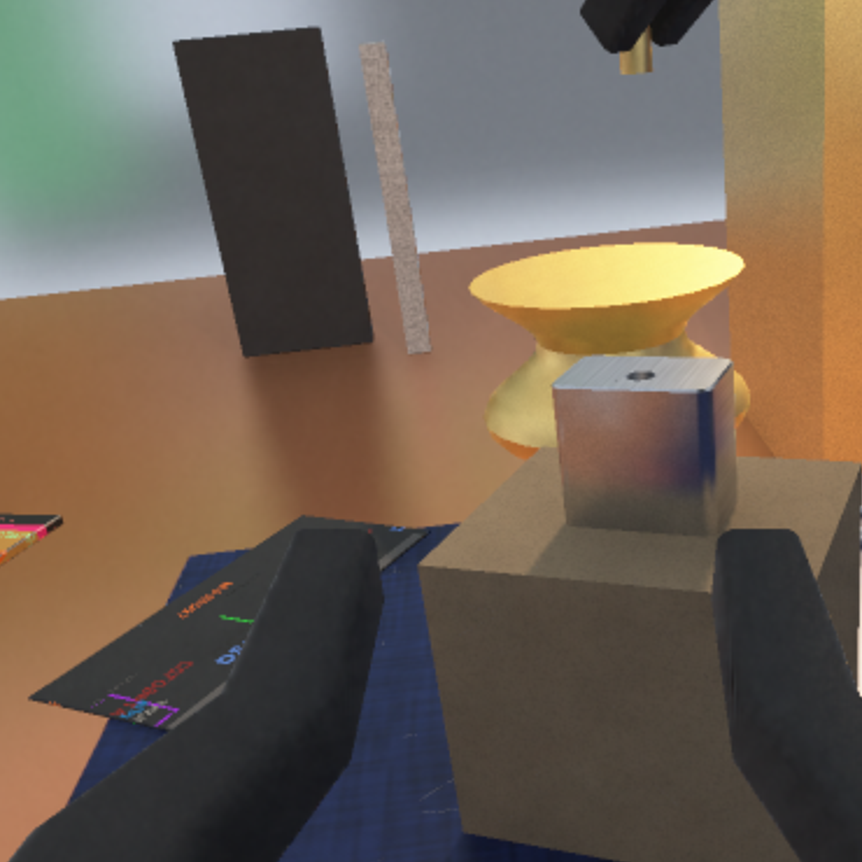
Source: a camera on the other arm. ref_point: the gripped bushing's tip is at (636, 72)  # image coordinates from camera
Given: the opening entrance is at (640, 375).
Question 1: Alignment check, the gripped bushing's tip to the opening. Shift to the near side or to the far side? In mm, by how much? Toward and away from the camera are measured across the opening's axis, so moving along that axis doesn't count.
Near side, 2.5 mm

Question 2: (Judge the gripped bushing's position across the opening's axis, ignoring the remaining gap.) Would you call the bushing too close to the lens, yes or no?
No

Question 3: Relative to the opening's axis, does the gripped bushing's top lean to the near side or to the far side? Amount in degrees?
0°
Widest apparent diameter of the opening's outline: 30 px
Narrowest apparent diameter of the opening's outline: 9 px
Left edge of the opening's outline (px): (625, 376)
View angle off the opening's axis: 73°
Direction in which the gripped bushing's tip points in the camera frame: [0.09, 0.90, 0.43]
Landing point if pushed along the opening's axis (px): (655, 370)
